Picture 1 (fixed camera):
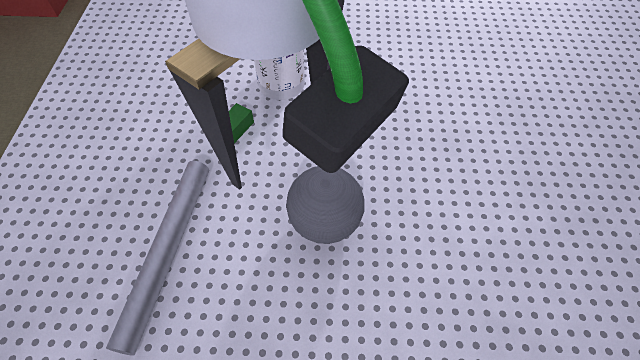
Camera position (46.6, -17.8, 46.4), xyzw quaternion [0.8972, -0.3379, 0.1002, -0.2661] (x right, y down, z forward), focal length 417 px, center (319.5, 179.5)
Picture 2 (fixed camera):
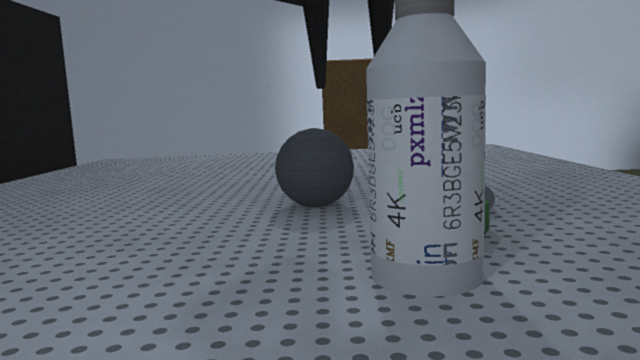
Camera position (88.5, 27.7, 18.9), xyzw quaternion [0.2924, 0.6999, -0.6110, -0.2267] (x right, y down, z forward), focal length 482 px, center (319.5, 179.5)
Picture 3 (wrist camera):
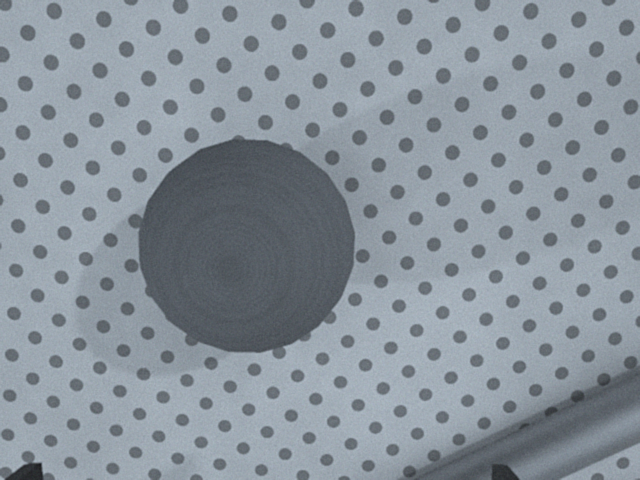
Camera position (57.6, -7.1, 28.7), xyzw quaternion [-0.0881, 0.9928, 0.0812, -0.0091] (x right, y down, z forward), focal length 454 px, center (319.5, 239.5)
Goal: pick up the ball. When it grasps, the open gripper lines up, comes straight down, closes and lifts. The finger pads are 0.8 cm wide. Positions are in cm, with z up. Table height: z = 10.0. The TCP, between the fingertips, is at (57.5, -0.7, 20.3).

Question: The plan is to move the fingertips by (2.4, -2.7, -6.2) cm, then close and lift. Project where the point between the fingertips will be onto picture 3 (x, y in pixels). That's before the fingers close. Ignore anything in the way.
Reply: (230, 263)

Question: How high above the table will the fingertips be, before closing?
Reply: 4.1 cm

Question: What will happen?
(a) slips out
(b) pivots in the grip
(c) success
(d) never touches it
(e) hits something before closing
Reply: c

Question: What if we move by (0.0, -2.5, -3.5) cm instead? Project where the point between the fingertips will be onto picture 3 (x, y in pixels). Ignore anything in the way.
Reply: (296, 308)

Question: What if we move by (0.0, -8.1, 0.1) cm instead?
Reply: (340, 70)

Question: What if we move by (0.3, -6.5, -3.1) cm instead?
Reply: (310, 161)

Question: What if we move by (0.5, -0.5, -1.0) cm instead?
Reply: (252, 424)

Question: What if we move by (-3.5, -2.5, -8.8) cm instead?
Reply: (391, 282)
